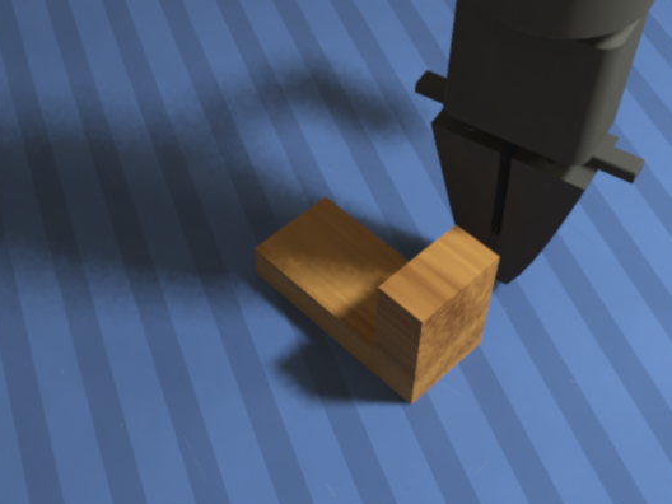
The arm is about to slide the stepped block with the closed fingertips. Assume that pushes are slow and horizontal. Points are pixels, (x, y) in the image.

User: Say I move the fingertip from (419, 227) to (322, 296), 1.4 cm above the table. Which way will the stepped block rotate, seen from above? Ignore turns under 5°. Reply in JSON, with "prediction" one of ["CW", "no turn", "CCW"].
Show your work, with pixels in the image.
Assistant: In the image, it goes mostly left.
The center of mass is at (389, 298). Projected to the push's height, it's at (389, 306).
The push's line passes above the center of mass.
Pushing left, above the center of mass, turns it counterclockwise.
Answer: {"prediction": "CCW"}
